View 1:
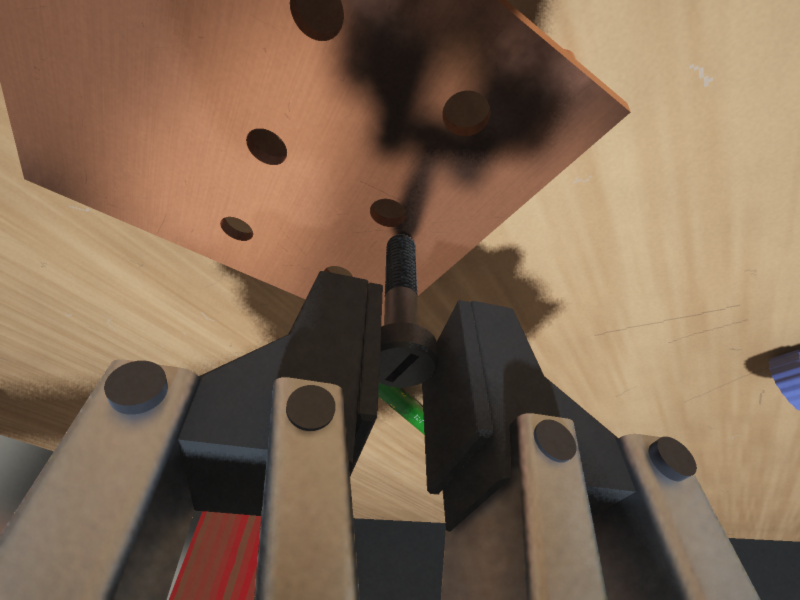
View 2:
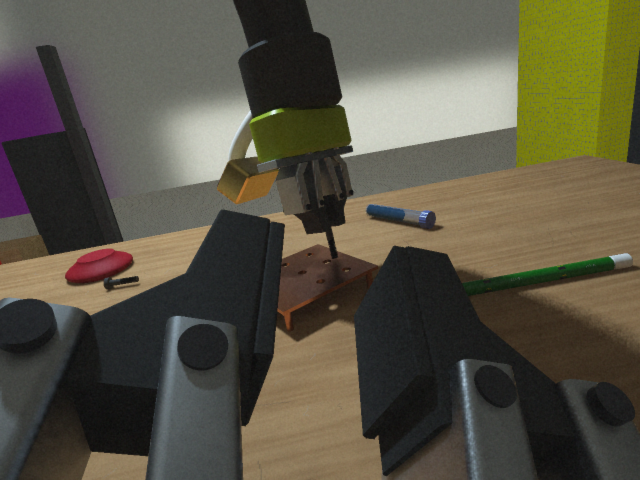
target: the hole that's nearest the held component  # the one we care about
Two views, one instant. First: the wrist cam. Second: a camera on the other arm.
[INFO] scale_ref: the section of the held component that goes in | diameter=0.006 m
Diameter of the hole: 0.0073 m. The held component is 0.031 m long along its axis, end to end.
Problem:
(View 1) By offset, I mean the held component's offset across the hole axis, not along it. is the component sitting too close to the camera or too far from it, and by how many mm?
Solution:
too far from the camera, 5.8 mm
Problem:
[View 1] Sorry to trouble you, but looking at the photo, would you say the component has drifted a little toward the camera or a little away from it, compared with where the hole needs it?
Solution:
away
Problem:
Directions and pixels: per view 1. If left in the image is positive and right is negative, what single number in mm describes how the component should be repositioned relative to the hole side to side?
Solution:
+3.9 mm
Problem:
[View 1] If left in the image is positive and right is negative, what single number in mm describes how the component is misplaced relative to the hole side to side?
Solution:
-3.9 mm
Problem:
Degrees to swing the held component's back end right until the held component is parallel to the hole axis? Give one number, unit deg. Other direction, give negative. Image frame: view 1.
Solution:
-6
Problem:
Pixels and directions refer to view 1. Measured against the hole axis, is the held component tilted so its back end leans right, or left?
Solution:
right
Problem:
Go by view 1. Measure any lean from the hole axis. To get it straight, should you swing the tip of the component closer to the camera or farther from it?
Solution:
closer
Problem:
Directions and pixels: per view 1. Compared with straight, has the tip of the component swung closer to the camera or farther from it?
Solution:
farther
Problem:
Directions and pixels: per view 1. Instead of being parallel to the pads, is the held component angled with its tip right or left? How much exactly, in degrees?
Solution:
0°
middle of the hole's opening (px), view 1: [387, 213]
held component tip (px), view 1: [400, 245]
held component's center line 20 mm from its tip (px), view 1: [401, 316]
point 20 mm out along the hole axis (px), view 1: [369, 293]
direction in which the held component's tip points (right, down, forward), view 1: [0.00, -0.70, 0.72]
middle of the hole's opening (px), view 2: [326, 261]
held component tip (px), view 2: [335, 257]
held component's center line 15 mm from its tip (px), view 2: [330, 240]
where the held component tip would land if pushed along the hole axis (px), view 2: [335, 260]
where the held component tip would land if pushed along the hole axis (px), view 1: [402, 237]
